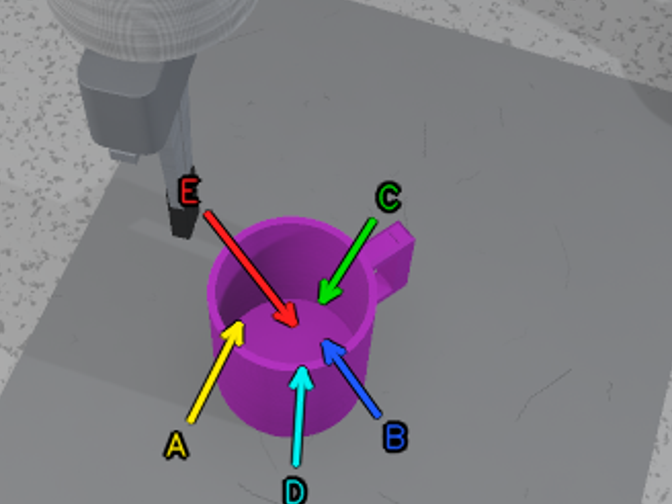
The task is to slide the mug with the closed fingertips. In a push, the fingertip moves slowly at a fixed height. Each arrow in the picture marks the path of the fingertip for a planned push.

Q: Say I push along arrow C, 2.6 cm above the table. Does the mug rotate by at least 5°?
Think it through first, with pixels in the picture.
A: The push goes from (372, 221) to (322, 300).
In the picture, it goes mostly down.
The center of mass is at (302, 327). Projected to the push's height, it's at (301, 335).
The push's line passes through the center of mass.
Pushing down, through the center of mass, slides it with almost no turn.
Answer: No.
